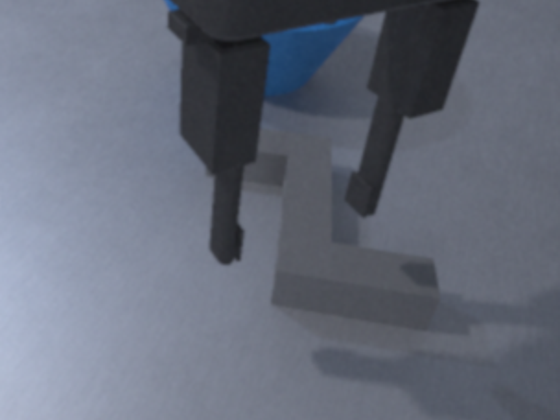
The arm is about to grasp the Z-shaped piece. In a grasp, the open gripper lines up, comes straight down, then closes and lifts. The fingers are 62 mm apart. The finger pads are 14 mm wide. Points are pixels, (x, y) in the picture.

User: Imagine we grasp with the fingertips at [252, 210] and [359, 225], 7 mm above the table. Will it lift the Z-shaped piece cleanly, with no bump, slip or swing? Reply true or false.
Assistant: true
